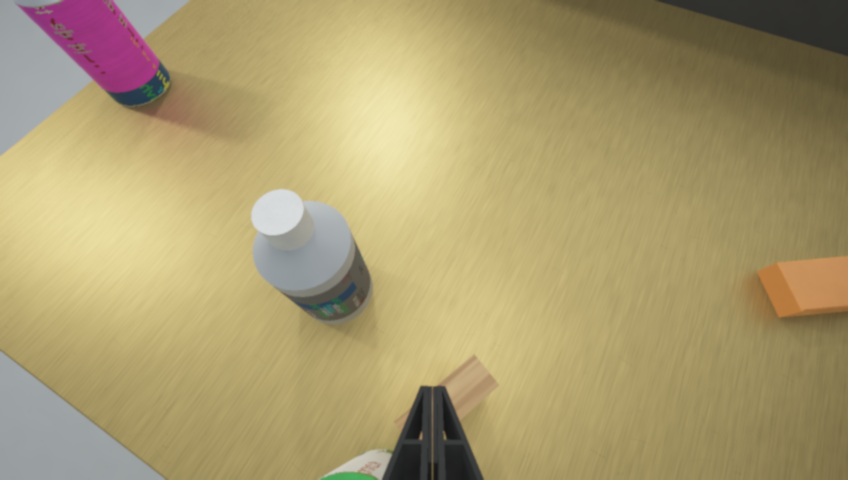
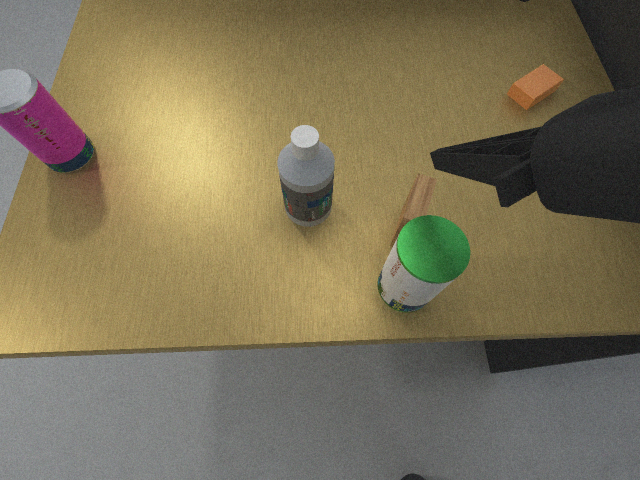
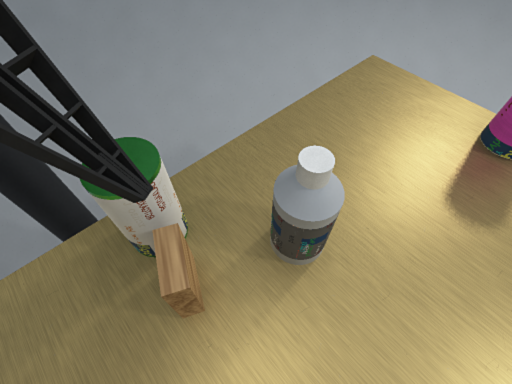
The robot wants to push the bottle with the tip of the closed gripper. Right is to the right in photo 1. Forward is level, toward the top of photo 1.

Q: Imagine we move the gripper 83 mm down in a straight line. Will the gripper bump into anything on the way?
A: Yes
